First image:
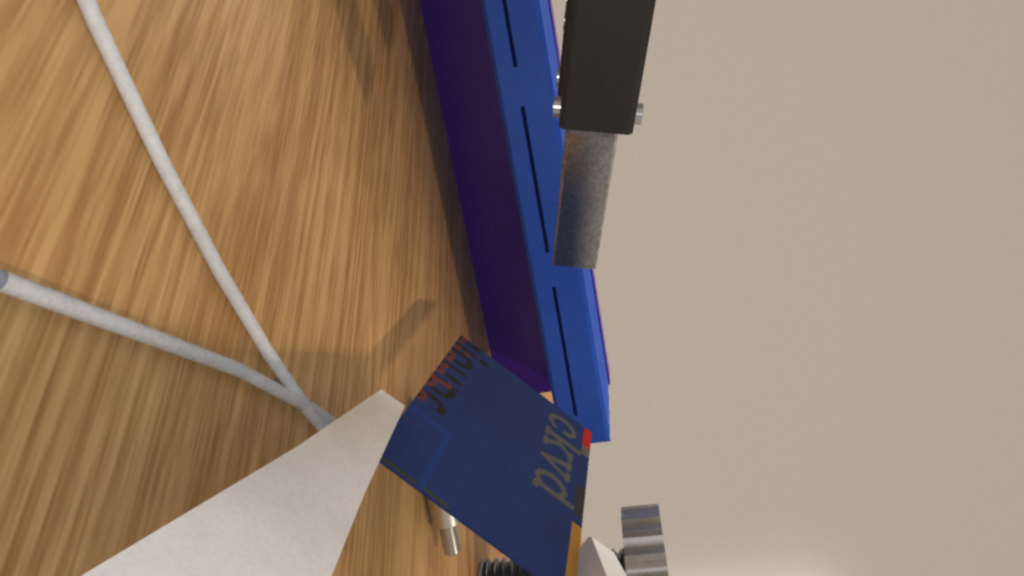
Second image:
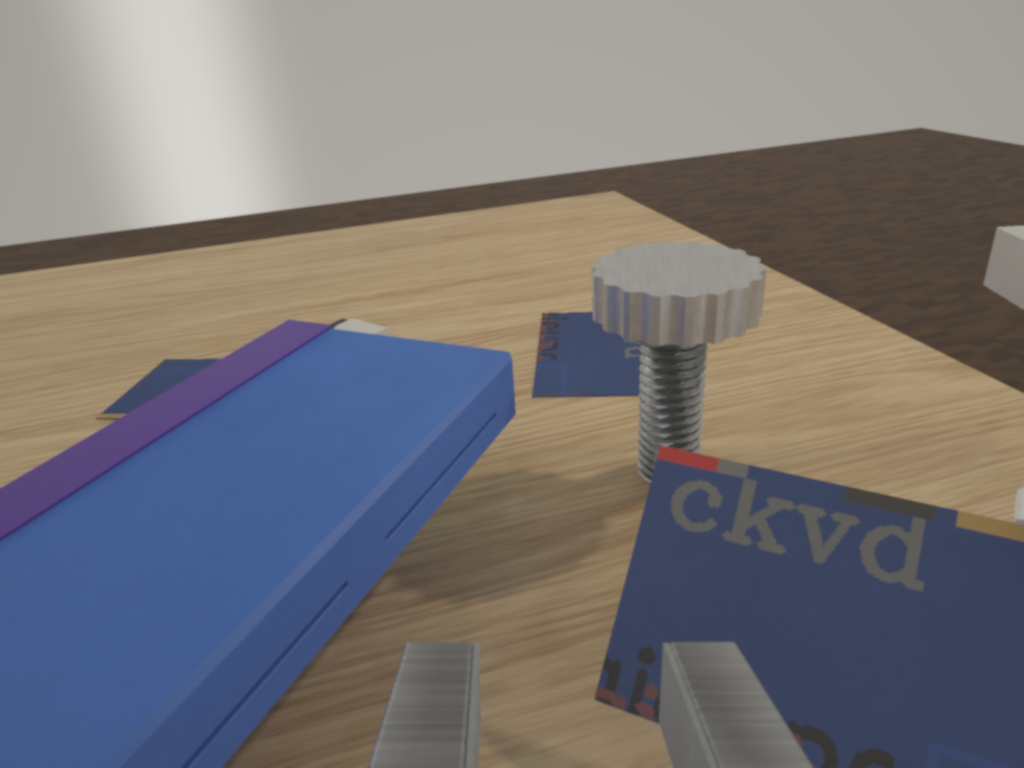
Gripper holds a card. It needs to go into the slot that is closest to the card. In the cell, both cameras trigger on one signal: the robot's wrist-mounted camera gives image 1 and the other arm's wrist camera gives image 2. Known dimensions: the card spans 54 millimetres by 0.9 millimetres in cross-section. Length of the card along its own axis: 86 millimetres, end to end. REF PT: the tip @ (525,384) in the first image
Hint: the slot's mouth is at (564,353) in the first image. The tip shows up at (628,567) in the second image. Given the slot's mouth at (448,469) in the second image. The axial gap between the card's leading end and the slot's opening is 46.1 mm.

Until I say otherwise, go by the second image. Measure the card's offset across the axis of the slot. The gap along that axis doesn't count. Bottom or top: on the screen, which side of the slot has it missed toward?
bottom
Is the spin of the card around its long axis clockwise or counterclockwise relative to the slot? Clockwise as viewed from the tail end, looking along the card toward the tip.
Counterclockwise
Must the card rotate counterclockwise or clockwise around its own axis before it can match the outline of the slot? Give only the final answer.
Clockwise
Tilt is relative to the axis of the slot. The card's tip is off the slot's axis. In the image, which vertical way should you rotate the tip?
Down
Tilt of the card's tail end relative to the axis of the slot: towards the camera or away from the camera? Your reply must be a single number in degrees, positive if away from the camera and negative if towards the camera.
-1
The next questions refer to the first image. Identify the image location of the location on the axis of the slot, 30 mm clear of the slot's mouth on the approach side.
(561,383)
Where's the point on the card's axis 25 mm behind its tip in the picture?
(514,415)
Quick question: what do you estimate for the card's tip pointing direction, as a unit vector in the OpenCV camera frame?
[0.15, -0.24, 0.96]
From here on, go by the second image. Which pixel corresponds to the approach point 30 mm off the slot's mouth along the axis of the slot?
(568,493)
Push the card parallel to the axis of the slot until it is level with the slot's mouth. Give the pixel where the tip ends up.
(436,522)
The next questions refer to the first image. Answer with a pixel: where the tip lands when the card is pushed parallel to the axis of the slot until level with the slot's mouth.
(537,337)
